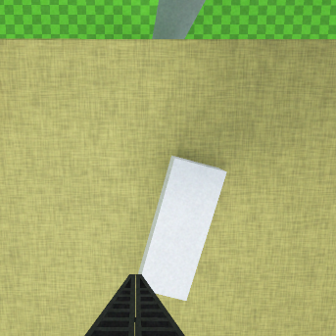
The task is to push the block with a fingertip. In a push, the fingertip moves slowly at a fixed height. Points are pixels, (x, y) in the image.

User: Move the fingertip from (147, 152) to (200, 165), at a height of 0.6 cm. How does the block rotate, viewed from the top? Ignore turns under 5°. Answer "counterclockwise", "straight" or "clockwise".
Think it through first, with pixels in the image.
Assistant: In the image, it goes mostly right.
The center of mass is at (178, 227).
The push's line passes above the center of mass.
Pushing right, above the center of mass, turns it clockwise.
Answer: clockwise
